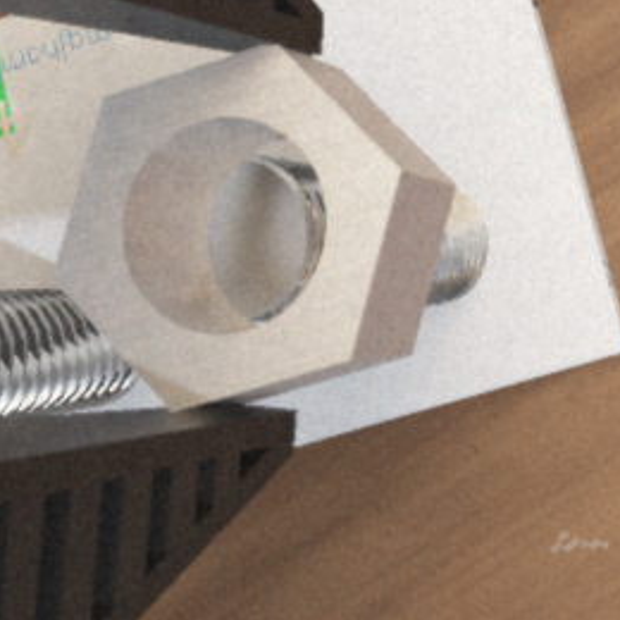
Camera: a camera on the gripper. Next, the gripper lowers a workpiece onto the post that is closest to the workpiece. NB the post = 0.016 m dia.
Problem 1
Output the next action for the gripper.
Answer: Swing the workpiece's rear end 2° toward the bottom of the picture, pivoting on its leading end. Shift the workpiece 9.4 mm away from the viewer. Then push it straight on.
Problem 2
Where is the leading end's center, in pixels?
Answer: x=298, y=234
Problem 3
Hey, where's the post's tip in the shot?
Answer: x=232, y=237
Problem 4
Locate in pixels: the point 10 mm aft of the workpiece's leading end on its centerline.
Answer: x=245, y=227
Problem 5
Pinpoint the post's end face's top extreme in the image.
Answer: x=237, y=158
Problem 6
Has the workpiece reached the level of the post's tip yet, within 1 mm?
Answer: No
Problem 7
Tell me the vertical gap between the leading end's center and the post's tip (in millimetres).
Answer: 6.7
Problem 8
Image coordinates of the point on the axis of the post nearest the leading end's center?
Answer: x=196, y=236
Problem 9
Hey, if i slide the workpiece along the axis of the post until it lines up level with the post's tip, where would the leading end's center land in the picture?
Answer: x=330, y=235
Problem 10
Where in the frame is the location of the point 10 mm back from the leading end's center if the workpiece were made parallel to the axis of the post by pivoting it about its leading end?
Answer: x=245, y=232
